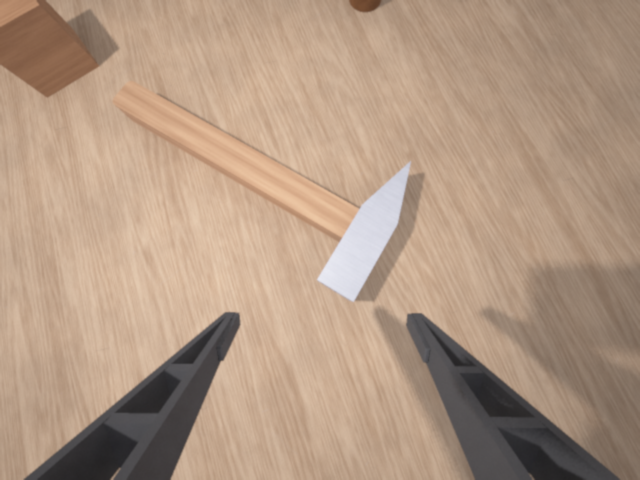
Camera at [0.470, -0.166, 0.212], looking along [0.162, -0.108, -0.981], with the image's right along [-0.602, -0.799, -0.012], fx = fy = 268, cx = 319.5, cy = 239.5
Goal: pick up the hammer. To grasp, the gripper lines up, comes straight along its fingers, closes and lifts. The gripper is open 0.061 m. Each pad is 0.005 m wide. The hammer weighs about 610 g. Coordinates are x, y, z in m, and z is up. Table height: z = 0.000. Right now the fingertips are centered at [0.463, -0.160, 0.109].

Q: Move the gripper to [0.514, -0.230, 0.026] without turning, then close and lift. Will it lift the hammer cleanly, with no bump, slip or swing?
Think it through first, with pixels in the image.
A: Open fingertips: [315, 190] and [398, 190]
Their height above the table: 0.026 m
Way in: a finger hits the hammer at [403, 194].
Answer: No.

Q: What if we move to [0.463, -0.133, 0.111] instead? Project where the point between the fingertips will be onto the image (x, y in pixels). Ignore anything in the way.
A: [261, 367]

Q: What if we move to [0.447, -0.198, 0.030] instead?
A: [382, 291]

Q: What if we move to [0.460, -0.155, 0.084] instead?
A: [317, 325]

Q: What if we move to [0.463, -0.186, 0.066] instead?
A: [361, 281]
